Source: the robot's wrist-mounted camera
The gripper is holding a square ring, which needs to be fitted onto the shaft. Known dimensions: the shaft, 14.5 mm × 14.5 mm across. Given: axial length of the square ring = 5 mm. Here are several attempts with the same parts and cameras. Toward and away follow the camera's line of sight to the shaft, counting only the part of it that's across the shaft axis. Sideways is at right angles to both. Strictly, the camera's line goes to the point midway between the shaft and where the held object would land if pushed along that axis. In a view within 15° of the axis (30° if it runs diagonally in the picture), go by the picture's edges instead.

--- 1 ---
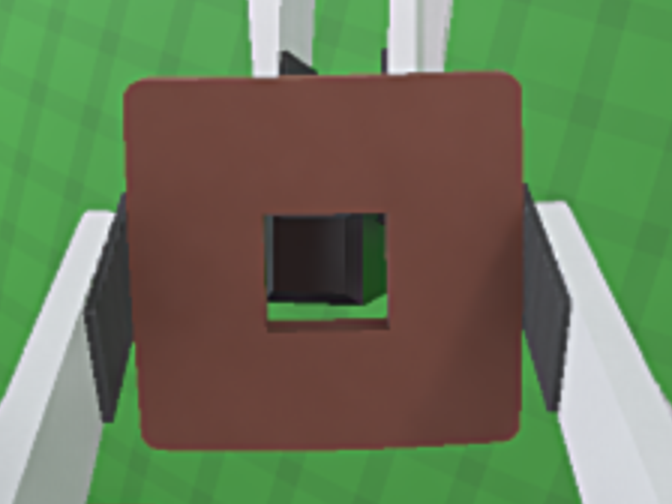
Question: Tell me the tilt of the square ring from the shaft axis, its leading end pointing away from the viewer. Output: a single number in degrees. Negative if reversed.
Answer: +13
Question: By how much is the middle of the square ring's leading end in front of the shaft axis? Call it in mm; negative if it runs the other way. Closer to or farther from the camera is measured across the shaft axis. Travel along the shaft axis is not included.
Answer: +5.7
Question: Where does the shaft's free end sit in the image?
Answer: (308, 254)
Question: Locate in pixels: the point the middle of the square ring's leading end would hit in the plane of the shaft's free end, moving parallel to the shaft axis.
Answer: (350, 254)

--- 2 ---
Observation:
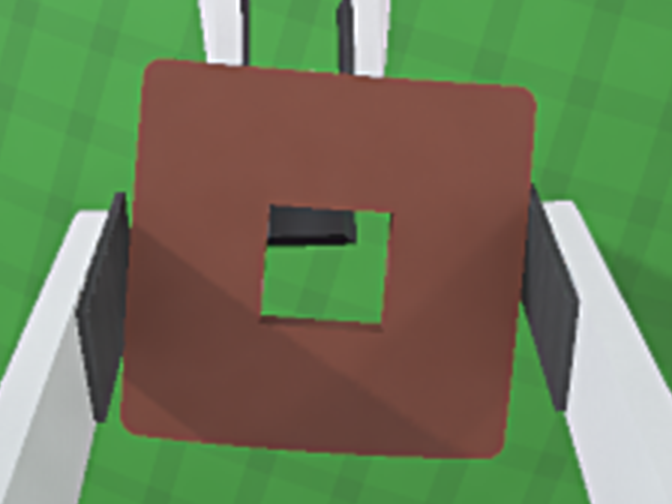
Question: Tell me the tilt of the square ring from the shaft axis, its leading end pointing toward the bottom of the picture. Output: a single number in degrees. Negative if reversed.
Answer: 0
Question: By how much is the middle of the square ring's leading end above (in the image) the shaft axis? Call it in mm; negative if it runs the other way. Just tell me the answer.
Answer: -5.6
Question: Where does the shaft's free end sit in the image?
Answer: (305, 199)
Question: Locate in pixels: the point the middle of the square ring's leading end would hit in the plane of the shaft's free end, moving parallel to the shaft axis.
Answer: (316, 237)
